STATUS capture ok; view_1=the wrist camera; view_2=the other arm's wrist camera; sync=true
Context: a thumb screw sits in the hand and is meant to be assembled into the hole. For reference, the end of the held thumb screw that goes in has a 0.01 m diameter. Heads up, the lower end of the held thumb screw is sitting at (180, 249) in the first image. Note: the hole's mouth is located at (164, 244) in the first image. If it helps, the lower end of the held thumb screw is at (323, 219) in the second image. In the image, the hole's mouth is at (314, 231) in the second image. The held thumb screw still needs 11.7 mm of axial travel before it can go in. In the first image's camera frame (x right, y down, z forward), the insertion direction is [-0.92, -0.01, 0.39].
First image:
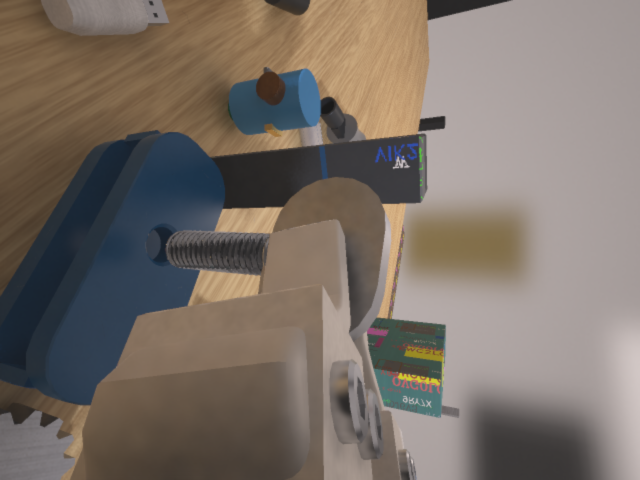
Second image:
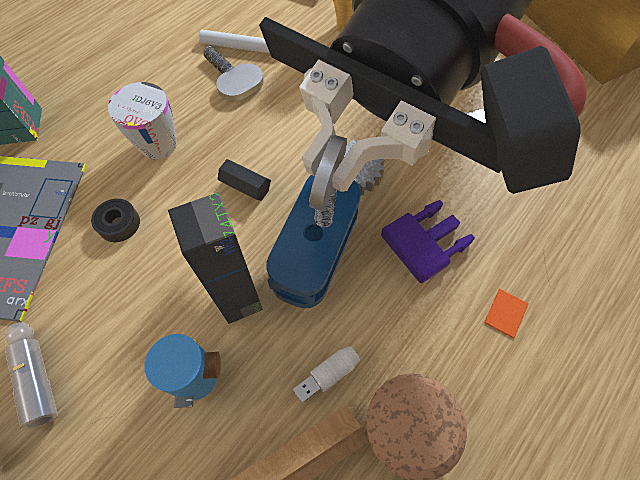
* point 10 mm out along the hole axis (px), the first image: (190, 245)
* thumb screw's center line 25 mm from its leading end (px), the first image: (259, 254)
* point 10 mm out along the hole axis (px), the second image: (314, 223)
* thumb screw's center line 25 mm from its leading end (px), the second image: (326, 193)
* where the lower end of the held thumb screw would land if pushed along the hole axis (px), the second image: (323, 229)
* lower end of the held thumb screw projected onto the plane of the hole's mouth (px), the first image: (148, 248)
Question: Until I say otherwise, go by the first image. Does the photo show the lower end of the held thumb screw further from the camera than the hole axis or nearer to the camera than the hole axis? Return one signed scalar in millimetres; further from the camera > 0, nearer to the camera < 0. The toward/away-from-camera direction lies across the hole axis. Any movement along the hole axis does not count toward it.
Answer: -5.2
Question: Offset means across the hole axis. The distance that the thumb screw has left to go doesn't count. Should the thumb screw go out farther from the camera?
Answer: Yes
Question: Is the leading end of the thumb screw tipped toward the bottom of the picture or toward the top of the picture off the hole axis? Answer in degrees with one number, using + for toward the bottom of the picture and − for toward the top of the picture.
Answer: -1
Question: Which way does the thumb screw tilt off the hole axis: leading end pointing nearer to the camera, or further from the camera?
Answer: further
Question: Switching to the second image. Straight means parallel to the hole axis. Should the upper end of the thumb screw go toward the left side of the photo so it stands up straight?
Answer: Yes
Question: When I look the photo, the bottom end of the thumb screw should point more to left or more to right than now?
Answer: right
